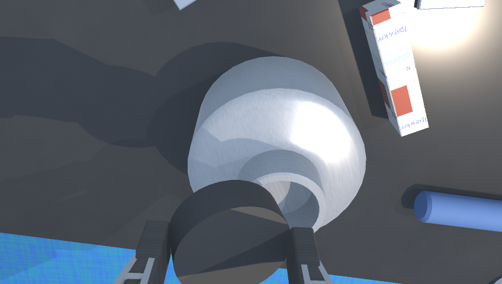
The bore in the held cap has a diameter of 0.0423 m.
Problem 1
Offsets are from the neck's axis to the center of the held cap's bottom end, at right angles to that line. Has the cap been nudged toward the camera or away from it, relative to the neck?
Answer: Toward it
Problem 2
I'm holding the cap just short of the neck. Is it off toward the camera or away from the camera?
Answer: It's off toward the camera.
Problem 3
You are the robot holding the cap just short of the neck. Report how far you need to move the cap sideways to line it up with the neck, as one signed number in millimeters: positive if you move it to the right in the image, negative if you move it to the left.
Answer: +23.9 mm
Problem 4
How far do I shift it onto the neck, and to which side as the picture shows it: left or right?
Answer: 23.9 mm to the right
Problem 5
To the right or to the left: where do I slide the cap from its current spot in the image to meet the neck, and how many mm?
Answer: To the right, 23.9 mm
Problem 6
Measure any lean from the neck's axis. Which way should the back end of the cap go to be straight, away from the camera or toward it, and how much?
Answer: Toward the camera, 3 degrees.
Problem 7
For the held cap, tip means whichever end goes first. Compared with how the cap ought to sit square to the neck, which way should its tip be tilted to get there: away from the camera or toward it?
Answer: Away from the camera
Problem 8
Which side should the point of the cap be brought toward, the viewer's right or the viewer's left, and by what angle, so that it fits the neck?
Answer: The viewer's right, 16°
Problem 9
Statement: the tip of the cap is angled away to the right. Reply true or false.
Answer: false
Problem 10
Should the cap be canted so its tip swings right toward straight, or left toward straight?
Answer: Right
